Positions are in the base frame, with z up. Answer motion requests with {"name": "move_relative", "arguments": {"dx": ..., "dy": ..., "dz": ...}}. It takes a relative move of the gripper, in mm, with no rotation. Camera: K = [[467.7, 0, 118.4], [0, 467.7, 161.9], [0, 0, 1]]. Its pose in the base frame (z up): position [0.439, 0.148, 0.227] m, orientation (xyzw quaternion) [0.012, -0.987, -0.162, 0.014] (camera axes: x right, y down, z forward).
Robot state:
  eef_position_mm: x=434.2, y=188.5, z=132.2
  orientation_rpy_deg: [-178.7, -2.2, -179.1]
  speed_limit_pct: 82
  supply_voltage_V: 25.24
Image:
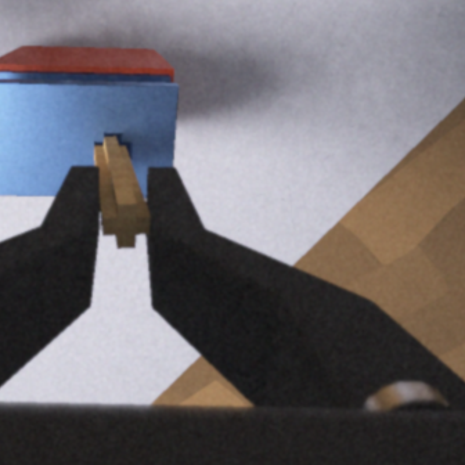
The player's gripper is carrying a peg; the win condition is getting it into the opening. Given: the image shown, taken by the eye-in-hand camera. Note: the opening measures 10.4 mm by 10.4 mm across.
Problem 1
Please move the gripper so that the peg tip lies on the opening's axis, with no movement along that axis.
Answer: {"name": "move_relative", "arguments": {"dx": -1.1, "dy": -0.1, "dz": 0.0}}
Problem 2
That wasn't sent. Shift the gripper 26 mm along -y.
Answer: {"name": "move_relative", "arguments": {"dx": 0.0, "dy": -26.0, "dz": 0.0}}
